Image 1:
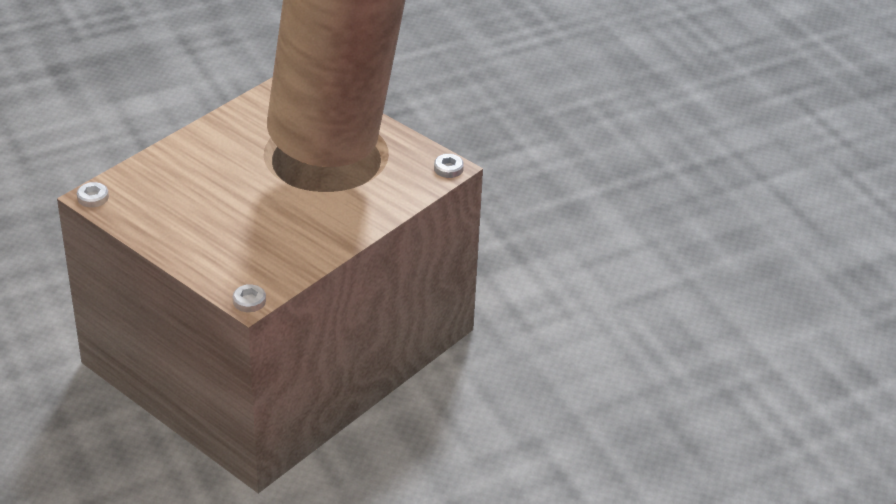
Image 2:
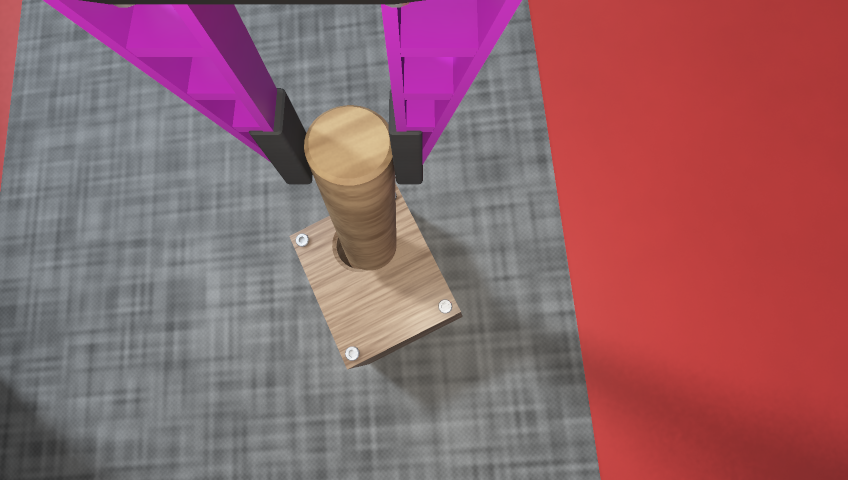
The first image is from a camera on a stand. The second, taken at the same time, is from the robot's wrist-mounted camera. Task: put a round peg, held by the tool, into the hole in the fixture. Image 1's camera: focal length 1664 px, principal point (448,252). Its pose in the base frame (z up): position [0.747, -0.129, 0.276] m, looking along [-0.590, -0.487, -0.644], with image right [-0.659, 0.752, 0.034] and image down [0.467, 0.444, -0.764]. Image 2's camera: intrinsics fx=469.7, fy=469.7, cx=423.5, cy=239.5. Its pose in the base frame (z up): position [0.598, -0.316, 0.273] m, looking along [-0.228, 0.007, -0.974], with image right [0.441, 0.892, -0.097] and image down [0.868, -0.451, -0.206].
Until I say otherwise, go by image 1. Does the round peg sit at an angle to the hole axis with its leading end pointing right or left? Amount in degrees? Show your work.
Leading end at (322,132)
30 mm back along its center line: (340,24)
If it were straight, that would be at (320,14)
The difference has a component of 19.8 px right
At about 4.88 px/mm, that's 19.8 / 4.88 = 4.1 mm
Its rear end leans asin(4.1 / 30) = 8° that way, so its leading end points left
Answer: Left, 8°
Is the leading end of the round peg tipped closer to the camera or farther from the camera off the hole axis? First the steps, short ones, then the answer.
If it were straight, the round peg would be seen about 54° from end-on
It's seen about 48° from end-on
Its rear end leans 54 - 48 = 6° closer to the camera, so its leading end points farther from the camera
Answer: Farther
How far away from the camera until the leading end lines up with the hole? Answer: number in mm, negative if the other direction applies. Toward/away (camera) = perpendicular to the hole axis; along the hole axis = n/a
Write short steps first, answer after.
Image 1: leading end at (322,132), hole at (326,153)
Image 2: leading end at (370,245), hole at (360,243)
Let g be the gap along the axis, d the offset away from image 1's camera, and s the offset to the right in image 1
s ≈ -0.9 mm
In image 1 it looks 4.6 mm out along the axis: 0.8 g + 0.6 d = 4.6
In image 2 it looks -4.2 mm out along the axis: 0.3 g + 0.88 d + 0.36 s = -4.2
Solving: g = 12.2 mm, d = -8.6 mm
Answer: 8.6
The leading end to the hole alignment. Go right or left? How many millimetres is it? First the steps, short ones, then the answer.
Leading end at (322,132), hole at (326,153)
Gap along the axis ≈ 12.1 mm
Pushed straight in, it lands at (322,176)
Its miss has a component of 3.8 px left
Scale that way ≈ 4.48 px/mm
Offset = 3.8 / 4.48 = 0.8 mm
Answer: Right, 0.8 mm
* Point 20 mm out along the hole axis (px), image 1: (325,80)
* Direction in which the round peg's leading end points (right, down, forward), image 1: [-0.18, 0.69, 0.71]
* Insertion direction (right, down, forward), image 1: [-0.03, 0.76, 0.64]
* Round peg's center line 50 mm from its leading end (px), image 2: (362,206)
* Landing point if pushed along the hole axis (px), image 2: (375,250)
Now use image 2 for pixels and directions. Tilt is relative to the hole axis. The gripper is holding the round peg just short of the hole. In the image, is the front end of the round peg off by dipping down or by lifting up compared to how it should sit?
down
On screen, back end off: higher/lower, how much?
Higher, 5°
